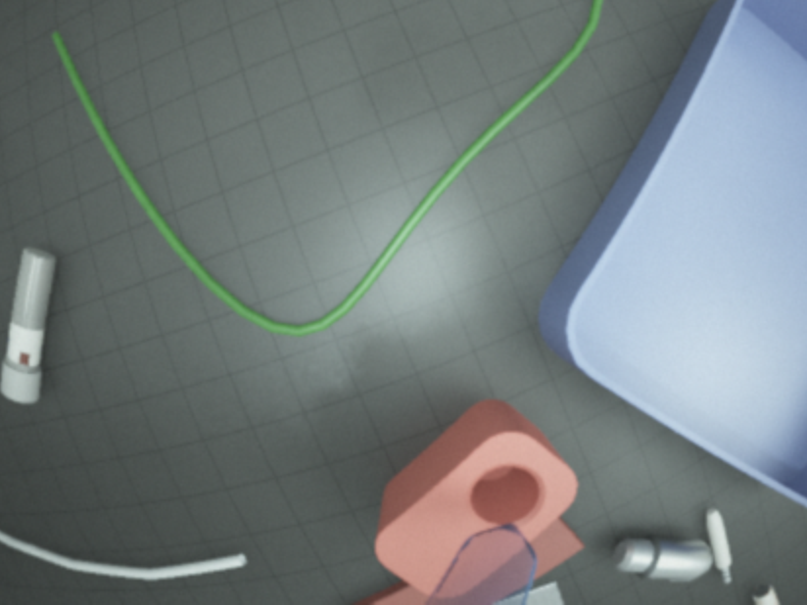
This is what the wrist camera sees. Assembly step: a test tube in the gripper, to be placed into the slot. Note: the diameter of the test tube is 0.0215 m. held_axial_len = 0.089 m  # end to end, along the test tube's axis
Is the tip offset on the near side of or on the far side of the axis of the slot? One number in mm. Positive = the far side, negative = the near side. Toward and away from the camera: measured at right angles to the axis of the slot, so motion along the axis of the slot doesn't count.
6

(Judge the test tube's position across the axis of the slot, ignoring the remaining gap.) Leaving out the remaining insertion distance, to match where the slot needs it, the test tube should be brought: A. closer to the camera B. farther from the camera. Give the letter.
A

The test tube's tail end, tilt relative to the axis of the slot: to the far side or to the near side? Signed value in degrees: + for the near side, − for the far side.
8

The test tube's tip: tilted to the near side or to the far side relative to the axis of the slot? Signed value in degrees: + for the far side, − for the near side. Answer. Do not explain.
8

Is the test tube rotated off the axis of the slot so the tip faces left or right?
Right
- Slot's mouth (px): [506, 498]
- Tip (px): [510, 530]
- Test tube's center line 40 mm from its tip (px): [478, 601]
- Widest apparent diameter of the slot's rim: 71 px
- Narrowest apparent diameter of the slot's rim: 57 px
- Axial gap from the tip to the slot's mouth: 12 mm
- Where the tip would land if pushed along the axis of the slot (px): [504, 513]
